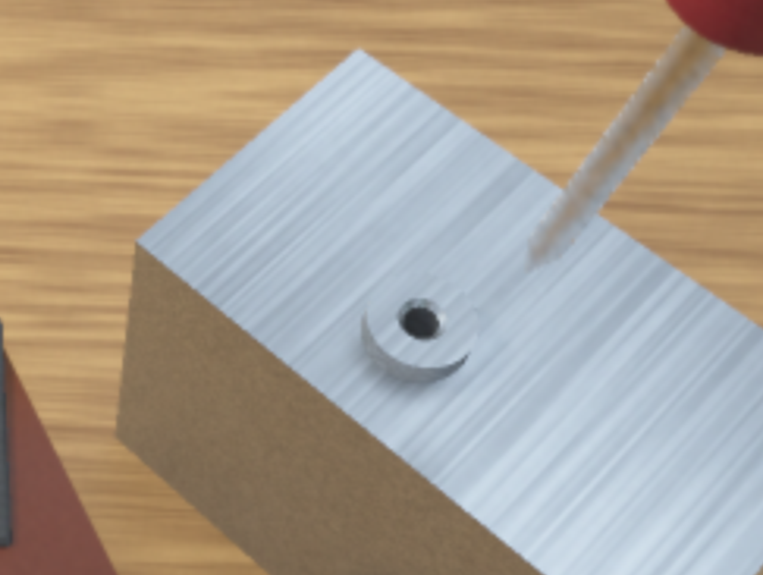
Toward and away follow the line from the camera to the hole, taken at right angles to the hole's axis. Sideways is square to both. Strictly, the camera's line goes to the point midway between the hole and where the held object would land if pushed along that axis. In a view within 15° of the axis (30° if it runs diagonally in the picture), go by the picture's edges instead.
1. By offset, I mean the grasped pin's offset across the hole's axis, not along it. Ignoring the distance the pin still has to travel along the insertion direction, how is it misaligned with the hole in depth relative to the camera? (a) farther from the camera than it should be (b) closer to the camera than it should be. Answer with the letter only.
b
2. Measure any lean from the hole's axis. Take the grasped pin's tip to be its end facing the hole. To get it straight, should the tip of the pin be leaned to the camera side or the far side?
Lean it 2° to the camera side.
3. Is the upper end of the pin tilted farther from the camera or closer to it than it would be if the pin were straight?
closer
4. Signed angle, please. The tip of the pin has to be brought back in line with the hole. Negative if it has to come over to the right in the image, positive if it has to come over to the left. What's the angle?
-5°
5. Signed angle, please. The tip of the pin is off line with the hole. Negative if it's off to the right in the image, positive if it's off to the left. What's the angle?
5°
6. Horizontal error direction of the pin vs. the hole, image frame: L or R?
R
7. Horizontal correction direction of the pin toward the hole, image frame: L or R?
L
